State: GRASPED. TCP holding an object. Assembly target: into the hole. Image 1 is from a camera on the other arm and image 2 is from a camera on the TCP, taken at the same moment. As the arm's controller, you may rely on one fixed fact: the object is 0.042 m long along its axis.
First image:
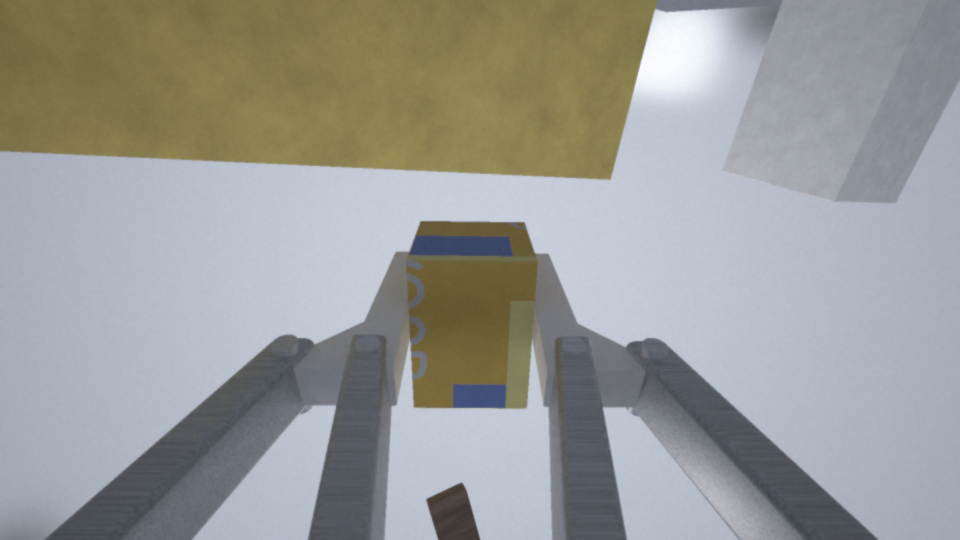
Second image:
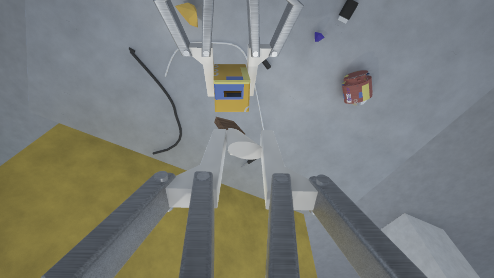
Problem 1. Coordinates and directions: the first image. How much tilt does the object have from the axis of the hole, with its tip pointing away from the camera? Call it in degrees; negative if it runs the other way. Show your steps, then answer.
Tip at x=445, y=493
10 mm back along its center line: x=453, y=520
If it were straight, that would be at x=446, y=516
The difference has a component of 5.5 px towards the camera
At about 2.91 px/mm, that's 5.5 / 2.91 = 1.9 mm
Its back end leans asin(1.9 / 10) = 11° that way, so its tip points away from the camera
Final answer: 11
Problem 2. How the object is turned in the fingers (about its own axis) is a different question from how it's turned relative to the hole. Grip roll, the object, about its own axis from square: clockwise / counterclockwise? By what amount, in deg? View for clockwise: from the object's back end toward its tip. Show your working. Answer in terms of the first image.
Across its tip, its midline runs from x=427, y=502 to x=463, y=485
Square in the fingers, that would run from x=427, y=497 to x=464, y=489
So it's rolled about 19° clockwise
Final answer: 19° clockwise
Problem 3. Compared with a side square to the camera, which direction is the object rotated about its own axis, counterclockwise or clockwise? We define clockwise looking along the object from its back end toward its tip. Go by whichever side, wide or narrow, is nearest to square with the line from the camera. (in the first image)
clockwise
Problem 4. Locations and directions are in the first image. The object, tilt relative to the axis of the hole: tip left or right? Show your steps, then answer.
Tip at x=445, y=493
10 mm back along its center line: x=453, y=520
If it were straight, that would be at x=446, y=516
The difference has a component of 7.5 px right
At about 3.18 px/mm, that's 7.5 / 3.18 = 2.4 mm
Its back end leans asin(2.4 / 10) = 14° that way, so its tip points left
Final answer: left
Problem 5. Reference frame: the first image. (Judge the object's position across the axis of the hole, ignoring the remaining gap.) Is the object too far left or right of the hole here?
left
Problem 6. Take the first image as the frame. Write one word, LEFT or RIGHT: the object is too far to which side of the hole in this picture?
LEFT
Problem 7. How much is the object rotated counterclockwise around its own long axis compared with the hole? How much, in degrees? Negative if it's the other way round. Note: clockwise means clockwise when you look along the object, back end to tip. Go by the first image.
-22
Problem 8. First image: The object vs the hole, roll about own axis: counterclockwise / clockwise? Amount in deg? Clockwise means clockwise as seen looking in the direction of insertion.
22° clockwise
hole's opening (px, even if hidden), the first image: x=472, y=383
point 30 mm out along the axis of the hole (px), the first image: x=471, y=465
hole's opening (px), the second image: x=232, y=94
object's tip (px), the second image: x=223, y=121
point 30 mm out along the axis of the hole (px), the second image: x=235, y=112
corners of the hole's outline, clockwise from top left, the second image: x=223, y=90, x=241, y=90, x=241, y=97, x=223, y=97
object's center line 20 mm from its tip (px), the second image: x=233, y=133
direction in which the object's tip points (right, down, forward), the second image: [-0.34, -0.38, 0.86]
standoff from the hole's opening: 41.7 mm
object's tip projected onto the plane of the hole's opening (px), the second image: x=222, y=94
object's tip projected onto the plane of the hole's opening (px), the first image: x=443, y=383
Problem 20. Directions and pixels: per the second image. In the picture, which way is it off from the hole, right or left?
left
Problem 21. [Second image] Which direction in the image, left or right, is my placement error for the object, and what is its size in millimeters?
Left, 7.7 mm
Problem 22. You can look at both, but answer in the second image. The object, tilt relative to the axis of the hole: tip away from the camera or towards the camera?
away
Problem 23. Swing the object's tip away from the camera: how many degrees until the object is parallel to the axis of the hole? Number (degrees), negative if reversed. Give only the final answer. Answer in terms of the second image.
-10
